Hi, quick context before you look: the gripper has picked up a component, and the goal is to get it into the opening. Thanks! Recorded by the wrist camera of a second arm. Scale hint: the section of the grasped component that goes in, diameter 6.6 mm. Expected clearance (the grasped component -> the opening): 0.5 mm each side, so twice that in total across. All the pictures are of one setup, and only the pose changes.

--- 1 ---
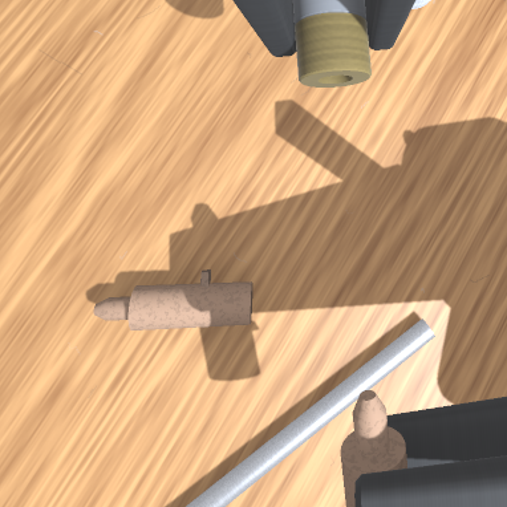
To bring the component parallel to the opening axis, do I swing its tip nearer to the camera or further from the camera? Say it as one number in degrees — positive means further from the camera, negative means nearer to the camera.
+12
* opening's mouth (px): [335, 79]

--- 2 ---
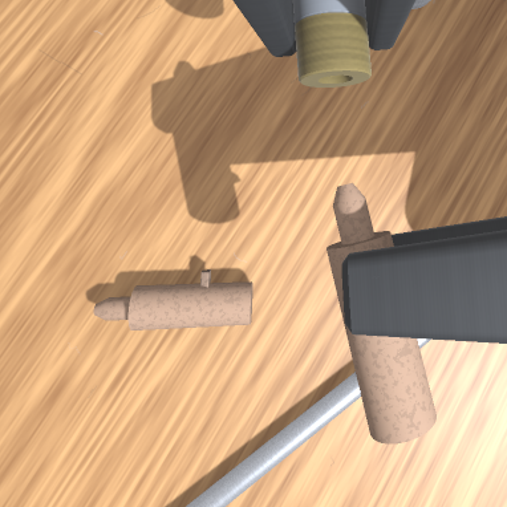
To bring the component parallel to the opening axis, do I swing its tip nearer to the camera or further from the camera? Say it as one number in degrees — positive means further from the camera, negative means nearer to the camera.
+1
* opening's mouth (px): [335, 79]

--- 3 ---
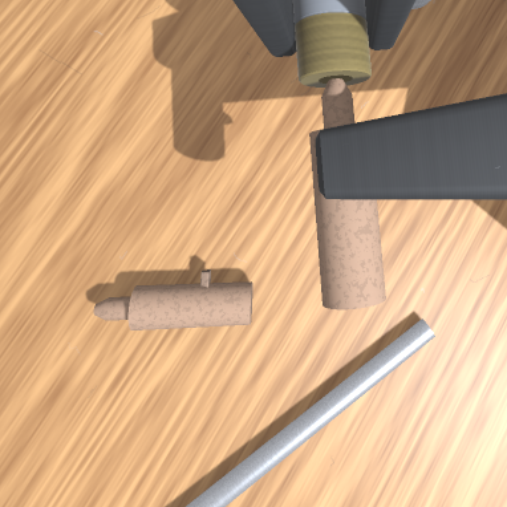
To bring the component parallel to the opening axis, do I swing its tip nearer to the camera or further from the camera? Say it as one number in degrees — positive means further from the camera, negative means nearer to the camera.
0
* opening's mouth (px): [335, 79]

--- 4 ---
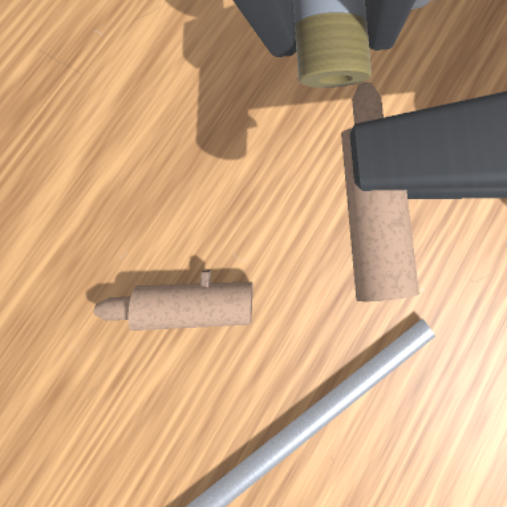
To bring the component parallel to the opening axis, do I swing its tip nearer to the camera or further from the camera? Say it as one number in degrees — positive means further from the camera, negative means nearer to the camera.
-7
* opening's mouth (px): [335, 79]

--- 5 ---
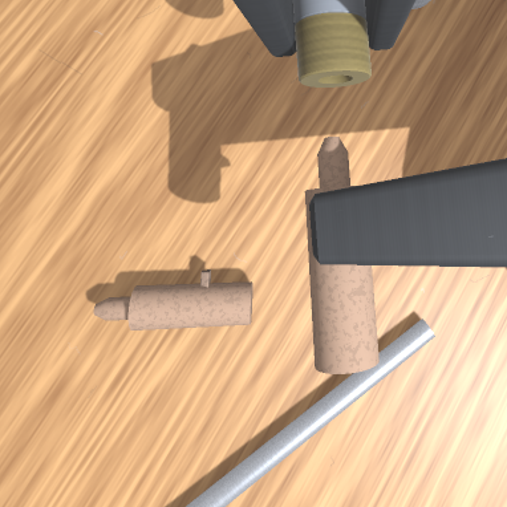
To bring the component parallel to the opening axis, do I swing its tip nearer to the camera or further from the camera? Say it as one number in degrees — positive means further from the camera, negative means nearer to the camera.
-3
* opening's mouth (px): [335, 79]

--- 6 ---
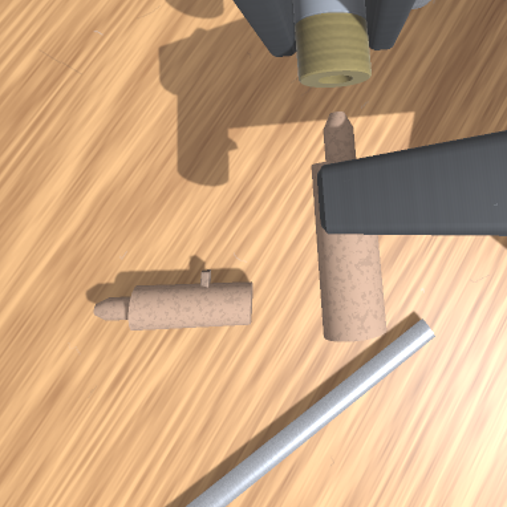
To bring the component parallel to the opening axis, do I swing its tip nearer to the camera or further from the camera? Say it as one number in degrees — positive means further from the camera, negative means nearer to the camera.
-2
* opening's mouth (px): [335, 79]

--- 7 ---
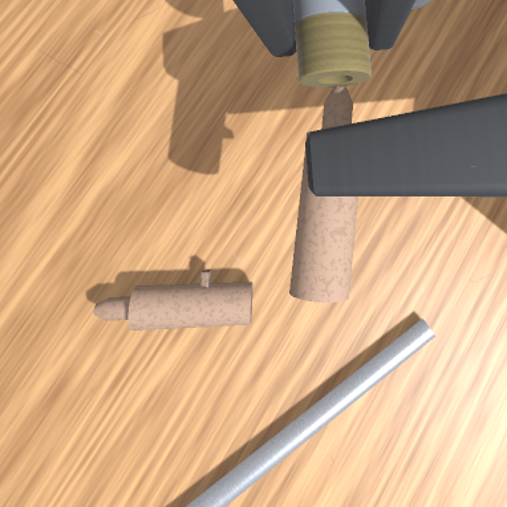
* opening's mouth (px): [335, 79]
